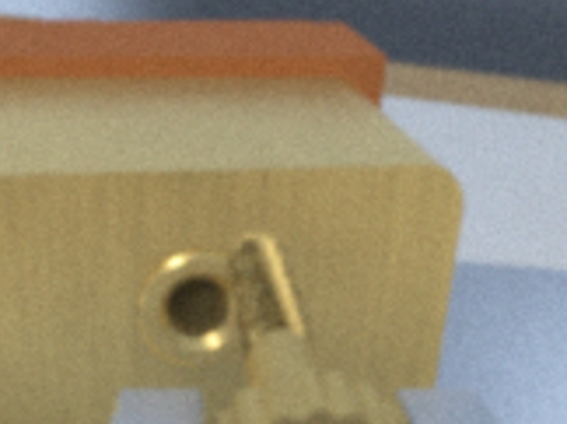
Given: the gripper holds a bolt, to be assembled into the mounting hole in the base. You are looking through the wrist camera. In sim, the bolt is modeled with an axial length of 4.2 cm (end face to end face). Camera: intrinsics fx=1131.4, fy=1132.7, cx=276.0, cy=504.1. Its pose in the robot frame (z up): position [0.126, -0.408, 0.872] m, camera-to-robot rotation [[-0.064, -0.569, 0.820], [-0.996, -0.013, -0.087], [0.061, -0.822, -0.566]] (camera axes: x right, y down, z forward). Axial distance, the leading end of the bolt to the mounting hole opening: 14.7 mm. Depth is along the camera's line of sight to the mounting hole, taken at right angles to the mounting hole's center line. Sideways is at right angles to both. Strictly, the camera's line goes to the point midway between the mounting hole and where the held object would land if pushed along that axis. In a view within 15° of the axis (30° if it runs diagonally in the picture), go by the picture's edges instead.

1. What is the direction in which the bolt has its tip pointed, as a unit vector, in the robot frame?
[1.00, 0.04, -0.01]
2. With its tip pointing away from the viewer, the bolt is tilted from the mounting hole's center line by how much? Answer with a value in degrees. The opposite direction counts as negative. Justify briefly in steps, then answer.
Tip at [257, 261]
30 mm back along its center line: [293, 412]
If it were straight, that would be at [350, 414]
The difference has a component of 25.8 px toward the viewer
At about 10.78 px/mm, that's 25.8 / 10.78 = 2.4 mm
Its tail end leans asin(2.4 / 30) = 5° that way, so its tip points away from the viewer
So: 5
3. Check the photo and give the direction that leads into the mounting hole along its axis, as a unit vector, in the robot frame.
[0.98, 0.19, 0.00]
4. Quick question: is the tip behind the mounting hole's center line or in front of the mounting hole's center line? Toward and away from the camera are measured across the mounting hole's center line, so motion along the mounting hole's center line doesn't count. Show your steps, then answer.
Tip at [257, 261], mounting hole at [200, 312]
Gap along the axis ≈ 14.7 mm
Pushed straight in, it lands at [225, 207]
Its miss has a component of 79.9 px toward the viewer
Scale that way ≈ 8.34 px/mm
Offset = 79.9 / 8.34 = 9.6 mm
So: in front
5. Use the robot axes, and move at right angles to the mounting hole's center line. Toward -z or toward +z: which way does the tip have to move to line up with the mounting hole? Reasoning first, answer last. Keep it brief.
Move to the right ≈ -7.8 mm, along [0.17, -0.87, 0.47]
Move away from the viewer ≈ 9.6 mm, along [0.09, -0.46, -0.89]
z: -7.8 × 0.47 + 9.6 × -0.89 = -12.2 mm
So: -z
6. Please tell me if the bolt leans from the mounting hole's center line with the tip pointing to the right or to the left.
right
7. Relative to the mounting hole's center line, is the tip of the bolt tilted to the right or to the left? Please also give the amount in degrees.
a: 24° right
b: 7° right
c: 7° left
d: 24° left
b
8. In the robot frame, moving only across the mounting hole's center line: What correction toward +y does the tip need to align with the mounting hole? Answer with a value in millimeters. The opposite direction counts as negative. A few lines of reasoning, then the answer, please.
Move to the right ≈ -7.8 mm, along [0.17, -0.87, 0.47]
Move away from the viewer ≈ 9.6 mm, along [0.09, -0.46, -0.89]
y: -7.8 × -0.87 + 9.6 × -0.46 = 2.4 mm
So: 2.4
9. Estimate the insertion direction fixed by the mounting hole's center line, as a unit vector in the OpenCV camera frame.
[-0.25, -0.56, 0.79]
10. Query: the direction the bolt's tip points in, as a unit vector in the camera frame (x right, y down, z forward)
[-0.11, -0.56, 0.82]
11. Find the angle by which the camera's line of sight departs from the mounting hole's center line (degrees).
28°
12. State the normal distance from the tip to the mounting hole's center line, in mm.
12.4 mm
